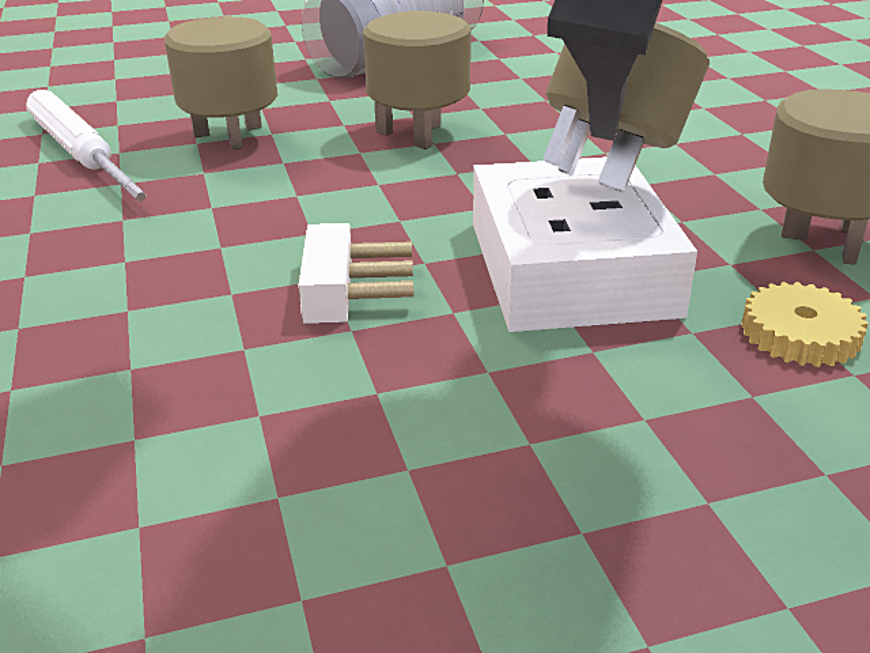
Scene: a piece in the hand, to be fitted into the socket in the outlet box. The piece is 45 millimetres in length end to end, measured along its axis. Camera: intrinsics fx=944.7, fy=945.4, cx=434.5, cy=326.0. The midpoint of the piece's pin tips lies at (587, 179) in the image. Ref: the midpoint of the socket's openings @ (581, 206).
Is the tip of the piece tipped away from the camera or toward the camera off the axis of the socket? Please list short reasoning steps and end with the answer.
If it were straight, the piece would be seen about 65° from end-on
It's seen about 93° from end-on
Its top leans 93 - 65 = 28° away from the camera, so its tip points toward the camera
Answer: toward

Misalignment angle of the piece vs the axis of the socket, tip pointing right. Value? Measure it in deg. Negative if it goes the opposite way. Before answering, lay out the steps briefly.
Tip at (587, 179)
10 mm back along its center line: (599, 147)
If it were straight, that would be at (589, 148)
The difference has a component of 10.0 px right
At about 3.42 px/mm, that's 10.0 / 3.42 = 2.9 mm
Its top leans asin(2.9 / 10) = 17° that way, so its tip points left
Answer: -17

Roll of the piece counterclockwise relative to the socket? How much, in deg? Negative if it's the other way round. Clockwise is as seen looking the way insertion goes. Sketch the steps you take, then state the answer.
Across its tip, its midline runs from (552, 166) to (623, 192)
Matched to the socket, that would run from (553, 165) to (620, 192)
So it's rolled about 31° clockwise
Answer: -31

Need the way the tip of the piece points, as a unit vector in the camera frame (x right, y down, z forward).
[-0.35, 0.92, 0.15]

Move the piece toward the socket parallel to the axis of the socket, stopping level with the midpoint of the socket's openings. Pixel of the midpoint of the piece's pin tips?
(585, 204)

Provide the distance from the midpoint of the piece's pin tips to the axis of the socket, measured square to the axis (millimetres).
1.8 mm
